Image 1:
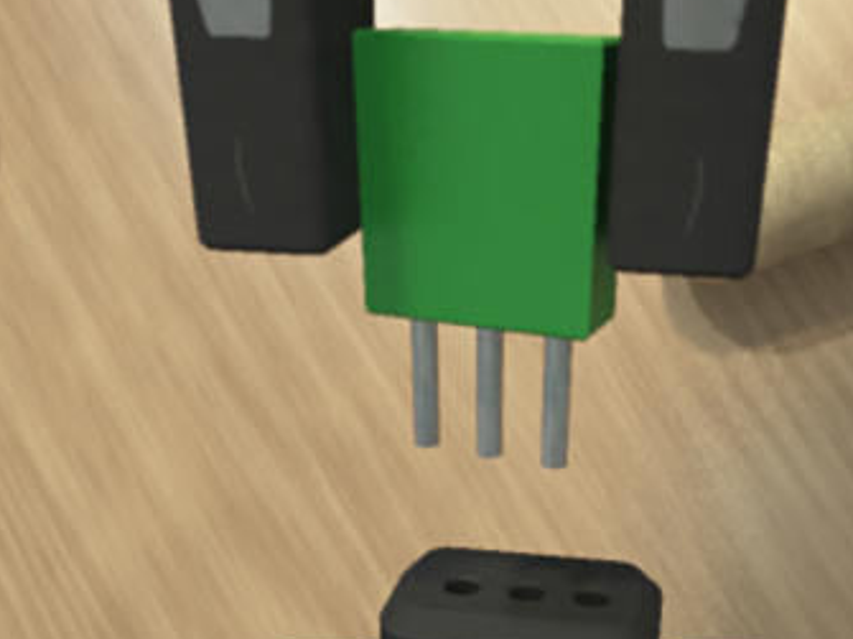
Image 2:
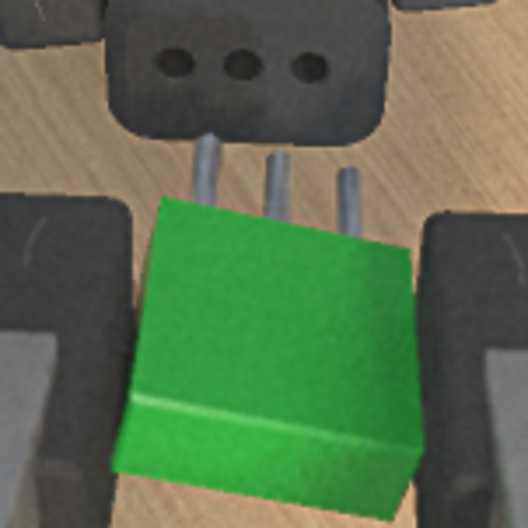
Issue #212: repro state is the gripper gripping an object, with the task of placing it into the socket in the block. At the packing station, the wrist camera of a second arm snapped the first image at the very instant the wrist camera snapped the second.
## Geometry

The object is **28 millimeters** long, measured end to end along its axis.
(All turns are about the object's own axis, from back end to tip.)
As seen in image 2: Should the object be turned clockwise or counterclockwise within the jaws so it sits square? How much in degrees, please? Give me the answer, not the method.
counterclockwise, 12°

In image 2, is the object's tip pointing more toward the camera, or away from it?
away
